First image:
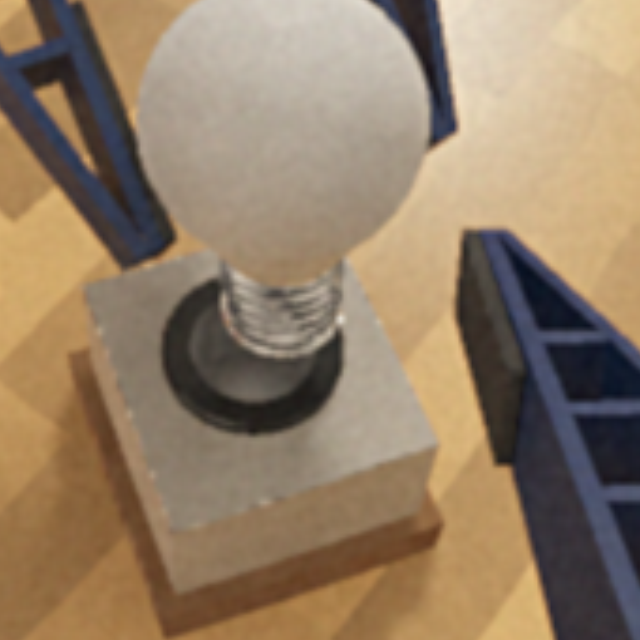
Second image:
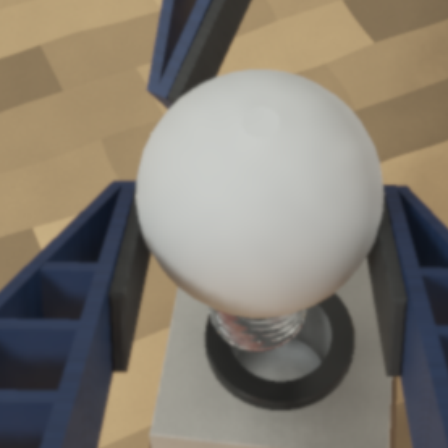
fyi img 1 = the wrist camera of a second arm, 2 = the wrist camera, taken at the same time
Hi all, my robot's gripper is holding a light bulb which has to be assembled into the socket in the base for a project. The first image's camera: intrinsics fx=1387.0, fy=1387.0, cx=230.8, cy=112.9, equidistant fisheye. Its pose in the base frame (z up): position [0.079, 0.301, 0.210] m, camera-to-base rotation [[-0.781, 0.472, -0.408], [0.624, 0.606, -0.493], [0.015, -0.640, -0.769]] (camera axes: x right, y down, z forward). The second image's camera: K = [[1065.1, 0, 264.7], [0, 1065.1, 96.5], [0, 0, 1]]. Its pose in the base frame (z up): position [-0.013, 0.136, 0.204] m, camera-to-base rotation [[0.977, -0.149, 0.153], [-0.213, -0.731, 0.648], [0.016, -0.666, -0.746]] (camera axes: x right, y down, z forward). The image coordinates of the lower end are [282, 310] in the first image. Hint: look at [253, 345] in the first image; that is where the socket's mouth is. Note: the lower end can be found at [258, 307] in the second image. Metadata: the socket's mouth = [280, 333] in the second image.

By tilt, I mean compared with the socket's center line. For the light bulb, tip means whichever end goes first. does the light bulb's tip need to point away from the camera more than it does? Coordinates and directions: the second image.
no
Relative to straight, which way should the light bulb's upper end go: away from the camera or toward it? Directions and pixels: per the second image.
Its upper end should go away from the camera.
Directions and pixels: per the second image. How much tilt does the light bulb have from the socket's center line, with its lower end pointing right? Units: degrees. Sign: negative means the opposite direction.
0.0
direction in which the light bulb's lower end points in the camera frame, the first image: [0.02, 0.70, 0.71]
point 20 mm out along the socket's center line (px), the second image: [283, 271]
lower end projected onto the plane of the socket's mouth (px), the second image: [257, 330]
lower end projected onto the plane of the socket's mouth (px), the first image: [279, 338]
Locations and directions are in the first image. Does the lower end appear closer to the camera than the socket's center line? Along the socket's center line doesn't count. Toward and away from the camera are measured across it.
no
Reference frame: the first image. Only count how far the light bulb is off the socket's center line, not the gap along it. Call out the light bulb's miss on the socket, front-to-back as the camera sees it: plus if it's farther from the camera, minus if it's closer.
+1.5 mm
